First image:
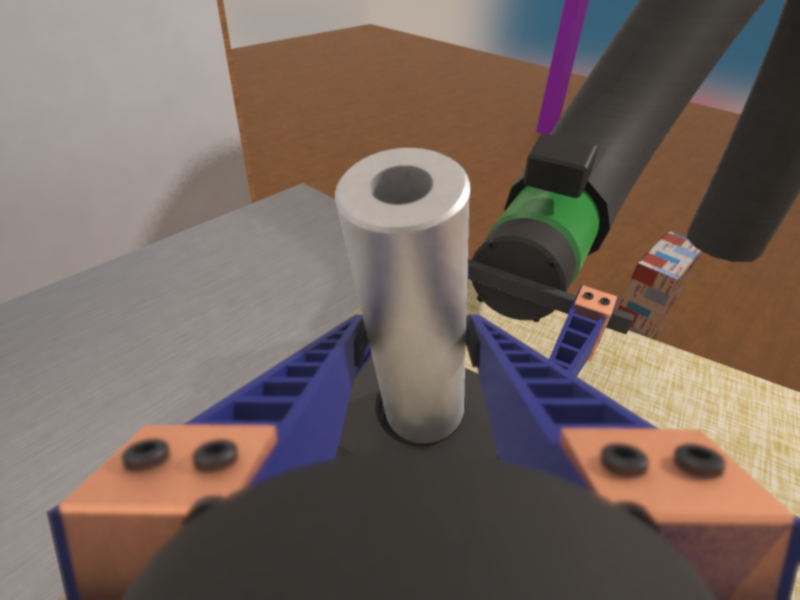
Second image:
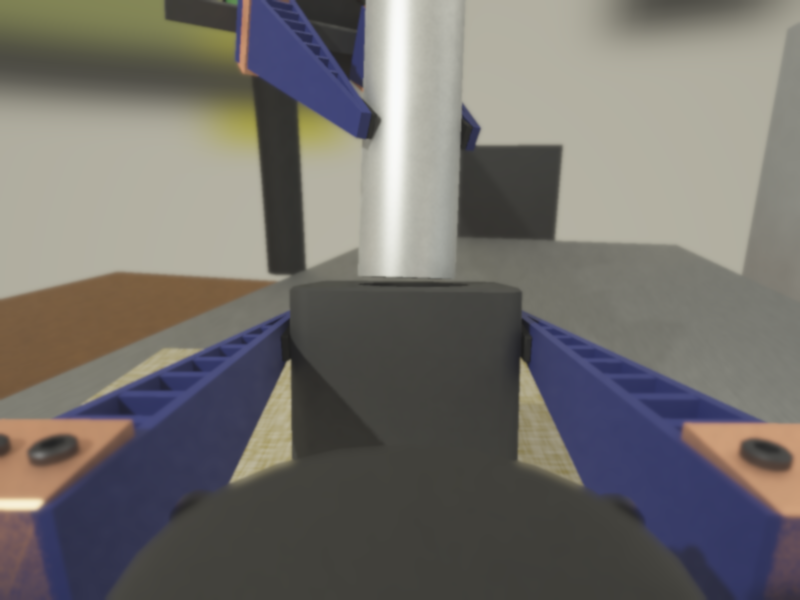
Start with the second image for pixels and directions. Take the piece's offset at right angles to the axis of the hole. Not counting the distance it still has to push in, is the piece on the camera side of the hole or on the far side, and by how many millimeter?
On the far side, 0.7 mm.
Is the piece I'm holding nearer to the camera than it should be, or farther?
It's farther than it should be.
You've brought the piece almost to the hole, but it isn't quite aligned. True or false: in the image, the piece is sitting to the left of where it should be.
True
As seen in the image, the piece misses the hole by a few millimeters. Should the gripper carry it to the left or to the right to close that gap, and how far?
To the right, 2.4 mm
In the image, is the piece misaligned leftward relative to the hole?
Yes
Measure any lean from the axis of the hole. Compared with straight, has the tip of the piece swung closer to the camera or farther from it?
closer
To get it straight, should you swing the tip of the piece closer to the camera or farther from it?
farther
